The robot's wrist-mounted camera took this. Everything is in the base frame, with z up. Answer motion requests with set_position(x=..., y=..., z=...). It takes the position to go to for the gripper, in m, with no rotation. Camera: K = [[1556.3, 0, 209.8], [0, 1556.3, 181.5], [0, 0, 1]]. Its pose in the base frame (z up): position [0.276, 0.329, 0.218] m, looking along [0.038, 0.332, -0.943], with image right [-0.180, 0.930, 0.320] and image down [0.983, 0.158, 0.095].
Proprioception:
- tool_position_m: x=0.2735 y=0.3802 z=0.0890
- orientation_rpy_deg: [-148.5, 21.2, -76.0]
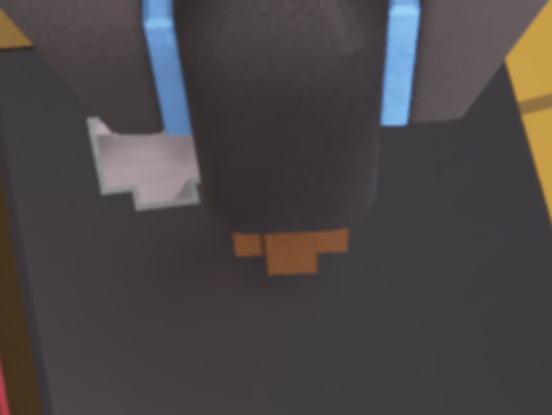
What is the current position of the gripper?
x=0.2735 y=0.3802 z=0.0890
